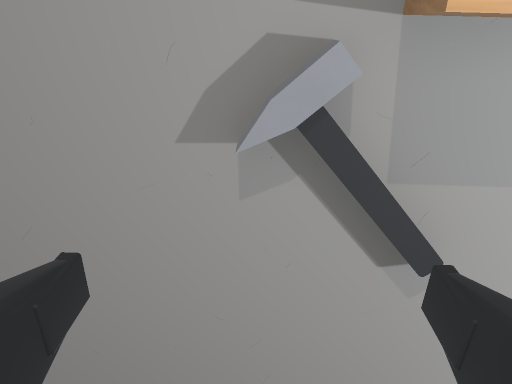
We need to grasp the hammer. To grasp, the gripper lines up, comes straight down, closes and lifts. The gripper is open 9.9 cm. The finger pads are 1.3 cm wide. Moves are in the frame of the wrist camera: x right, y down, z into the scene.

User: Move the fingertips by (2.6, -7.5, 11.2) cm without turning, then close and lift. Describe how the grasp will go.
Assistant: It's held firmly, and lifts cleanly.
